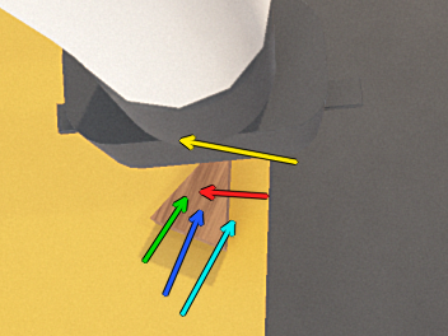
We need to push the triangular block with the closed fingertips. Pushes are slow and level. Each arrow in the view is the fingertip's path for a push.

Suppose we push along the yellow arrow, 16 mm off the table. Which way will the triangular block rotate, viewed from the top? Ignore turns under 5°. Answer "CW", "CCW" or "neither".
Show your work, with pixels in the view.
The push goes from (295, 161) to (182, 140).
In the view, it goes mostly left.
The center of mass is at (203, 201).
The push's line passes above the center of mass.
Pushing left, above the center of mass, turns it counterclockwise.
Answer: CCW
